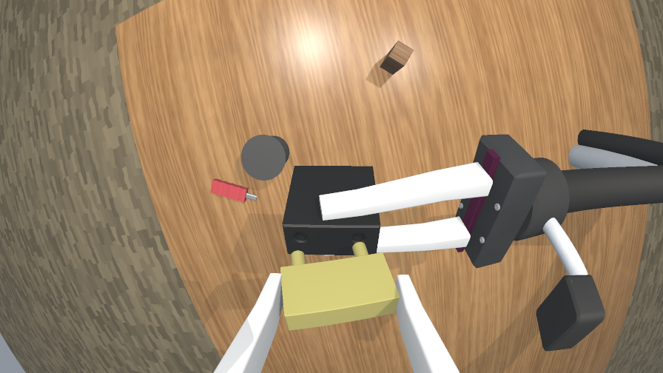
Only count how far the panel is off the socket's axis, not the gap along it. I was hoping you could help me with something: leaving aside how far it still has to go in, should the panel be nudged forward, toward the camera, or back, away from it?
back
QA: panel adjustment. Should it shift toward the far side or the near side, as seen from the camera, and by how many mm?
Far side, 4.9 mm
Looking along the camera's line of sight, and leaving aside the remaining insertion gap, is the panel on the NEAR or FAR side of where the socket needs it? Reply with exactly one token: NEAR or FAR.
NEAR
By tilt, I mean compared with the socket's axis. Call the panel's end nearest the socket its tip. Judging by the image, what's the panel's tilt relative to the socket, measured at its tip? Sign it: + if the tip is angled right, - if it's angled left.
-11°
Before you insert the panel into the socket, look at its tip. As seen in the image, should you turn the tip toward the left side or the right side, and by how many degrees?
The right side, 11 degrees
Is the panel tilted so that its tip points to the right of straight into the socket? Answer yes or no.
no
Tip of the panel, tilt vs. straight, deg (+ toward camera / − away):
-3°
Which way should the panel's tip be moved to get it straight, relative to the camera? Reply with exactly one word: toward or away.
toward
